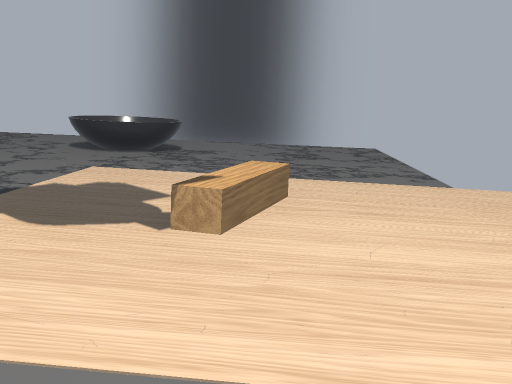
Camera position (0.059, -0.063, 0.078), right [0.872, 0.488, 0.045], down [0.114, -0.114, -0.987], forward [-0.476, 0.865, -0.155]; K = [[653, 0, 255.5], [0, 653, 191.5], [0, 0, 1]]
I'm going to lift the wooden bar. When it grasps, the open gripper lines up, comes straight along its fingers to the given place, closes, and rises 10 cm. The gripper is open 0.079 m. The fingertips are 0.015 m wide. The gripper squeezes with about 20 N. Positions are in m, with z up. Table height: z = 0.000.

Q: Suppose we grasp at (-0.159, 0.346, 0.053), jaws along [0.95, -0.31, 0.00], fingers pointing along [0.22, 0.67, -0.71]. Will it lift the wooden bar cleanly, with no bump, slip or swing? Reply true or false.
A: false
